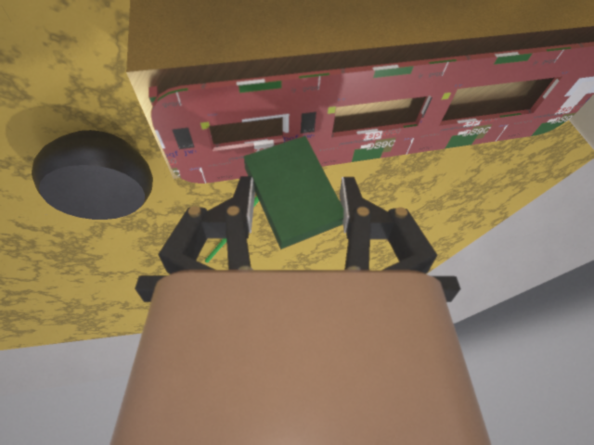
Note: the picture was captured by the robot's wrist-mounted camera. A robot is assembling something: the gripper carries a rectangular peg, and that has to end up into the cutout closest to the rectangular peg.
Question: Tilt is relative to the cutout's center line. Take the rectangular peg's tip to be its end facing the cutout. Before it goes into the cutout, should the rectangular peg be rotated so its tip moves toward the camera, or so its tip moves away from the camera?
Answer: It should be rotated so its tip moves away from the camera.
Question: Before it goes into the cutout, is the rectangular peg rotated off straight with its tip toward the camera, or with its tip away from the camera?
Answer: It's rotated with its tip toward the camera.
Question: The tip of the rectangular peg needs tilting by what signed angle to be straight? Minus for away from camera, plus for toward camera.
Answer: -12°
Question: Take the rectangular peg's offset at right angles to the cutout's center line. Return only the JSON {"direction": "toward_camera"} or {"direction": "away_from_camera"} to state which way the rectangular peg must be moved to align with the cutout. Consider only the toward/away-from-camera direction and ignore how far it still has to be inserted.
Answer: {"direction": "toward_camera"}
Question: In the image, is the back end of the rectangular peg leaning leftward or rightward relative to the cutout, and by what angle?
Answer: Rightward, 11°
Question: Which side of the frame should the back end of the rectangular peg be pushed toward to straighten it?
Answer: Left
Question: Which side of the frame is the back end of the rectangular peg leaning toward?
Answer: Right
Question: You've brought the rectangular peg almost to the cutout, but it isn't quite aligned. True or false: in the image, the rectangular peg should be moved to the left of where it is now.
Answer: True
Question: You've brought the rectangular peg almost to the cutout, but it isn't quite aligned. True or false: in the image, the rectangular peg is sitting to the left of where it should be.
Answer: False
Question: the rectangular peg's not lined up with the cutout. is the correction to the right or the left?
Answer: to the left
